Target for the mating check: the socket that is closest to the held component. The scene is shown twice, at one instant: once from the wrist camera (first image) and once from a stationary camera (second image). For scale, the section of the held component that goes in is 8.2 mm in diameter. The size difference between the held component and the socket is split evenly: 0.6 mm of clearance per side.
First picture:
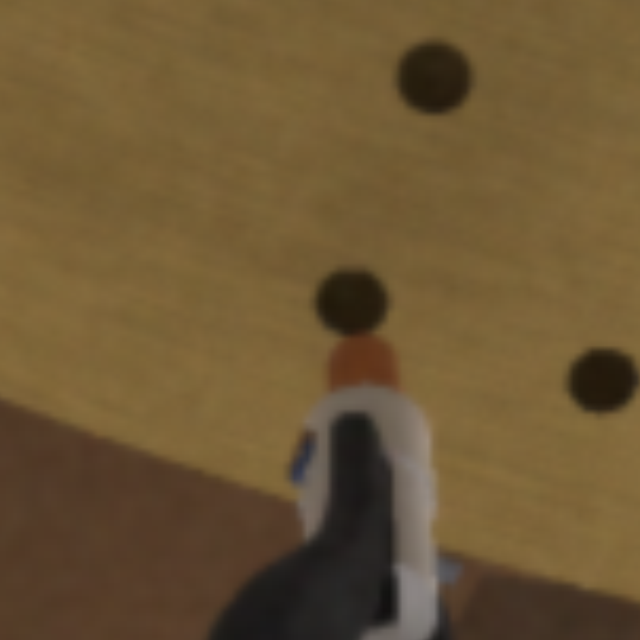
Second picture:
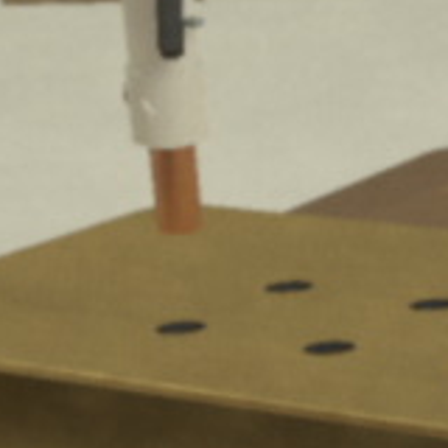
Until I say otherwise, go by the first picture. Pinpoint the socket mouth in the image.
(351, 302)
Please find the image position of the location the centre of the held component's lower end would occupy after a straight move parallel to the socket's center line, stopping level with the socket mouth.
(368, 309)
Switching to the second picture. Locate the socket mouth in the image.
(180, 327)
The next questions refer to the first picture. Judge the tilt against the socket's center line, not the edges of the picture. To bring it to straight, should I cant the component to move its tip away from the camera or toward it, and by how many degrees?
Tip away from the camera, 7°
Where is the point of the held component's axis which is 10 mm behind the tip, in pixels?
(364, 405)
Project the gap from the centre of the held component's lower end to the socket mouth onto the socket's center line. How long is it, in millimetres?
18.6 mm
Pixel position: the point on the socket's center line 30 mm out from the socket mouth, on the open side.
(340, 392)
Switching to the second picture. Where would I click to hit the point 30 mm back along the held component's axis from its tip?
(163, 64)
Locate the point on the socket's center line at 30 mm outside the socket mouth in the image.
(164, 163)
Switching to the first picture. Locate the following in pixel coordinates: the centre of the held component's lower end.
(363, 362)
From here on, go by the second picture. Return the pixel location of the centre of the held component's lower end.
(180, 227)
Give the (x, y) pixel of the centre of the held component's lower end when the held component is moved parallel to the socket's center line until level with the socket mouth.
(189, 329)
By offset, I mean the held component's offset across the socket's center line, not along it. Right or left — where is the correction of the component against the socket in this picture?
Left
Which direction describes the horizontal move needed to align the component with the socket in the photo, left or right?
Left
